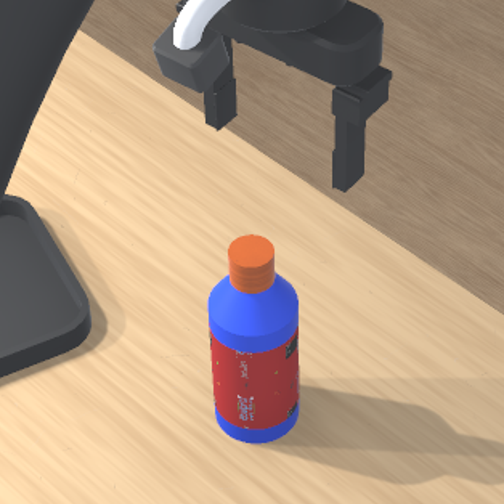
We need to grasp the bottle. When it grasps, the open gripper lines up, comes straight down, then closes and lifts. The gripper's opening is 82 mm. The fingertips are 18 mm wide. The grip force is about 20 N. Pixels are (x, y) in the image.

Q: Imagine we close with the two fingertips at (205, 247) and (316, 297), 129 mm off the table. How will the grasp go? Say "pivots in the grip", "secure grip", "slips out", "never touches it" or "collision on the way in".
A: secure grip
